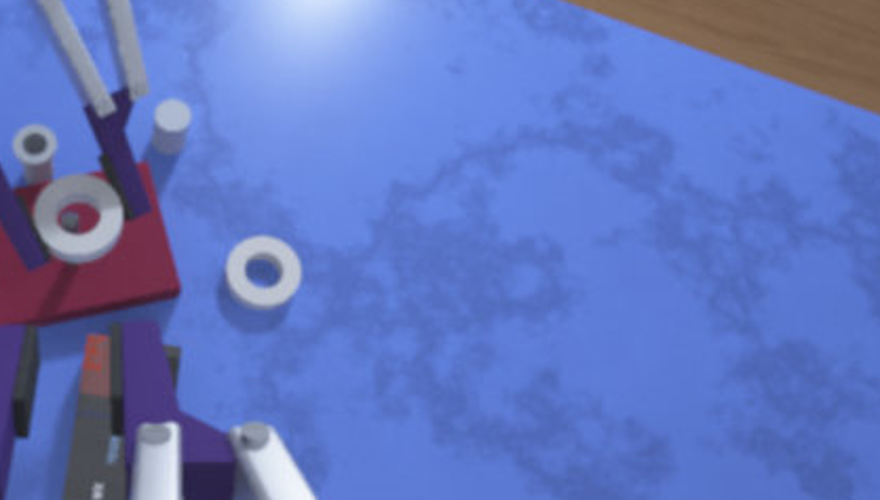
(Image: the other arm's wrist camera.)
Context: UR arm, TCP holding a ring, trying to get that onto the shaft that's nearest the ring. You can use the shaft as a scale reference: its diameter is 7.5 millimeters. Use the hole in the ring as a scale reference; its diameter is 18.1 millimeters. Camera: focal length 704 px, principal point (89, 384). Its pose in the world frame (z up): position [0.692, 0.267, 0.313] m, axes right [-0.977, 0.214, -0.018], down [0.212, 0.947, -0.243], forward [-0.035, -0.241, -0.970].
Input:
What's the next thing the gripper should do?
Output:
It's lined up and straight, so push it straight on.
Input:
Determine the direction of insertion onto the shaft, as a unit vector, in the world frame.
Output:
[0.00, 0.00, -1.00]
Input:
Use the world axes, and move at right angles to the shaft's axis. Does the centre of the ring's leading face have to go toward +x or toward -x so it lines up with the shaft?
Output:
+x
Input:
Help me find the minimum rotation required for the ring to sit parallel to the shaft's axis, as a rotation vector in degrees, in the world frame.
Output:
[0, 0, 0]
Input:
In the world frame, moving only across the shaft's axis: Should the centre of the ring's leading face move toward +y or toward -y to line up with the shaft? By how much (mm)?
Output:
-y, 4.1 mm
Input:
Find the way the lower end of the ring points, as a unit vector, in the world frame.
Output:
[-0.01, 0.00, -1.00]
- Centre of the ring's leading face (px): (78, 222)
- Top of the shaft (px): (69, 218)
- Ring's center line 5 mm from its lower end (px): (78, 216)
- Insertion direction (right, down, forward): [0.02, 0.24, 0.97]
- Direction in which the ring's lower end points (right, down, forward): [0.02, 0.24, 0.97]
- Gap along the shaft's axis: 2.5 mm
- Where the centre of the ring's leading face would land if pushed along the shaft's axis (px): (79, 225)
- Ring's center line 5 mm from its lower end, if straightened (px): (78, 216)
